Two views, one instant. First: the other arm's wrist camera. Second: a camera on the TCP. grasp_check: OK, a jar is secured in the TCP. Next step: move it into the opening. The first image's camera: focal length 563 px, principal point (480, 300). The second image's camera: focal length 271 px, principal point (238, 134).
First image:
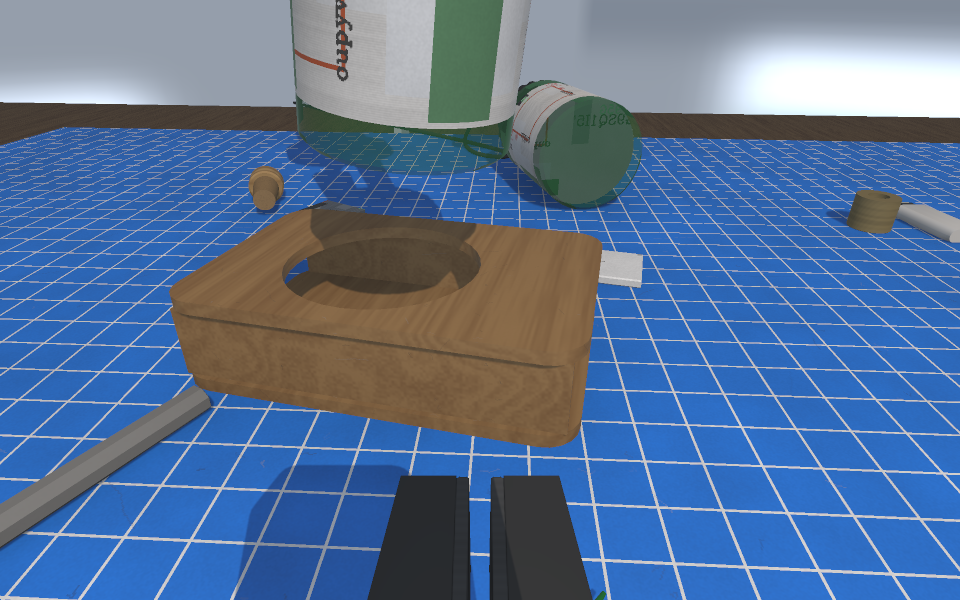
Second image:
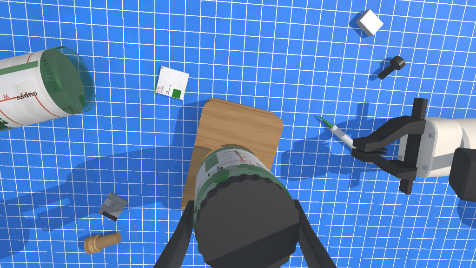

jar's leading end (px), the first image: (406, 139)
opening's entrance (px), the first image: (383, 262)
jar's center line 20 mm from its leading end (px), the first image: (409, 72)
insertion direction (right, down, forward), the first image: [-0.01, 0.88, 0.47]
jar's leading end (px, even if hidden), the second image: (230, 180)
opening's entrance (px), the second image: (230, 173)
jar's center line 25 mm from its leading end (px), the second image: (234, 188)
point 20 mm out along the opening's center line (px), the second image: (231, 180)
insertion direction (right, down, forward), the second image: [-0.05, -0.23, 0.97]
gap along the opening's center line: 42 mm
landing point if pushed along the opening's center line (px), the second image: (229, 165)
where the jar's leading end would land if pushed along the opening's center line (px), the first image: (412, 261)

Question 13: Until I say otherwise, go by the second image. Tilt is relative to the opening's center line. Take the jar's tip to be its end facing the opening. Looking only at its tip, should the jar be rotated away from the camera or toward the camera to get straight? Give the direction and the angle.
Toward the camera, 6°

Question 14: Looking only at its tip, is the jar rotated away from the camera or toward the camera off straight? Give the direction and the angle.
Away from the camera, 6°

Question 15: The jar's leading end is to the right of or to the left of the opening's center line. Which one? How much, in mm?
0 mm

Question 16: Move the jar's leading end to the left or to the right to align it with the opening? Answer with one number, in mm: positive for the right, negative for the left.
0

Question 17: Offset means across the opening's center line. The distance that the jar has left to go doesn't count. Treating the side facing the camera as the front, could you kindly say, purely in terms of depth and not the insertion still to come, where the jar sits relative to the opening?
In front of it

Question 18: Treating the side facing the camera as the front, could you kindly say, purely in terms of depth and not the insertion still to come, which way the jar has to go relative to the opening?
Toward the back

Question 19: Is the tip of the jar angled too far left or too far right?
Too far left

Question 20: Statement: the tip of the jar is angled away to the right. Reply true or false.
false
